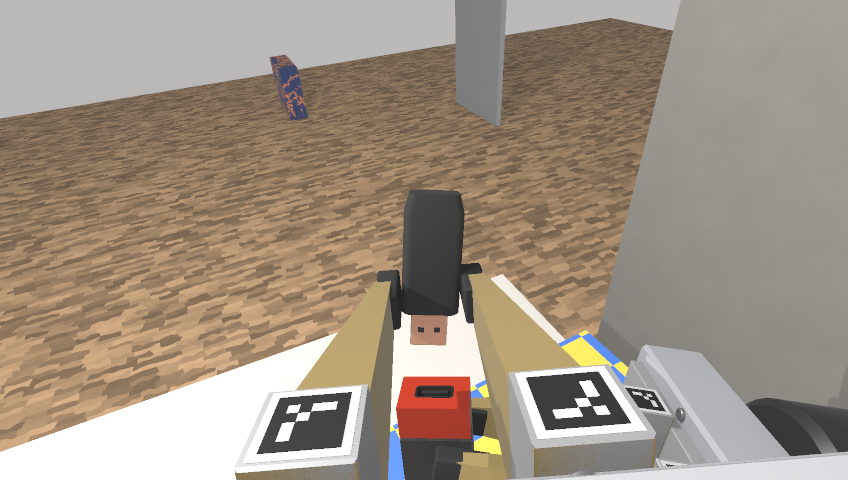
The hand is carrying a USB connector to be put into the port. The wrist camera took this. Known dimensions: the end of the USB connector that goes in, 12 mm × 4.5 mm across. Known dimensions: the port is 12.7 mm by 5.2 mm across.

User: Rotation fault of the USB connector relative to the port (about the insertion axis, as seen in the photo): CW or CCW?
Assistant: CCW
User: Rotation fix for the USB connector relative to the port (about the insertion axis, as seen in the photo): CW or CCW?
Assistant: CW
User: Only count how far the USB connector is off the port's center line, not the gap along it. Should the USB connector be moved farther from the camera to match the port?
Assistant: Yes
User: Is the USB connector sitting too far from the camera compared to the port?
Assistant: No
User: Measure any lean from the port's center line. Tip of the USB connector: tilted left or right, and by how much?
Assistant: Left by 7°
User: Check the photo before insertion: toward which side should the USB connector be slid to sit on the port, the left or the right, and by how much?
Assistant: The right, 1 mm
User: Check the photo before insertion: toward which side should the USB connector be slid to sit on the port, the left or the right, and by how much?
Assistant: The right, 1 mm
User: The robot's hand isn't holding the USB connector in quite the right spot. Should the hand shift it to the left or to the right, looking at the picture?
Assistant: It should shift it to the right.
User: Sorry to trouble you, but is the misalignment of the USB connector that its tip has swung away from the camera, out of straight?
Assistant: No
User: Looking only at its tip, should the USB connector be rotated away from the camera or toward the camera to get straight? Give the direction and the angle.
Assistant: Away from the camera, 3°
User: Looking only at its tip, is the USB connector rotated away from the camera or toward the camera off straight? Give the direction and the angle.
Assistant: Toward the camera, 3°
